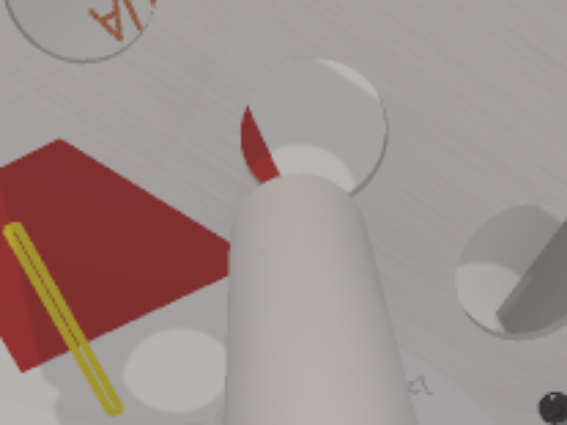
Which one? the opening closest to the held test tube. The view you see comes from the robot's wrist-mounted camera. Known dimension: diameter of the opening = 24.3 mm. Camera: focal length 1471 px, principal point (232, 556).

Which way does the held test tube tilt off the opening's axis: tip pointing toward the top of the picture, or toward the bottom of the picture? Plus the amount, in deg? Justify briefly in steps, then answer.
Tip at (298, 240)
50 mm back along its center line: (311, 357)
If it were straight, that would be at (322, 363)
The difference has a component of 5.5 px toward the top of the picture
At about 7.77 px/mm, that's 5.5 / 7.77 = 0.7 mm
Its tail end leans asin(0.7 / 50) = 1° that way, so its tip points toward the bottom of the picture
So: 1° down
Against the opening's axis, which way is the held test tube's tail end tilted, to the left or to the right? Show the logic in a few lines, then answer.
Tip at (298, 240)
50 mm back along its center line: (311, 357)
If it were straight, that would be at (322, 363)
The difference has a component of 11.6 px to the left
At about 8.25 px/mm, that's 11.6 / 8.25 = 1.4 mm
Its tail end leans asin(1.4 / 50) = 2° that way, so its tip points to the right
So: Left
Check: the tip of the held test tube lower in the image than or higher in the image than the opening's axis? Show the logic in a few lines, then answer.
Tip at (298, 240), opening at (314, 135)
Gap along the axis ≈ 27.2 mm
Pushed straight in, it lands at (288, 192)
Its miss has a component of 56.0 px toward the bottom of the picture
Scale that way ≈ 6.07 px/mm
Offset = 56.0 / 6.07 = 9.2 mm
So: Lower
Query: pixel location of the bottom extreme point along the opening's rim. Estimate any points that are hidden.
(312, 209)
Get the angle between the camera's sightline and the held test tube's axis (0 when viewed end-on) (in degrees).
16
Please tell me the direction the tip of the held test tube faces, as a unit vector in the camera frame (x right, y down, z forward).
[0.01, -0.47, 0.88]
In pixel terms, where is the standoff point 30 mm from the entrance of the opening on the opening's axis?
(328, 184)
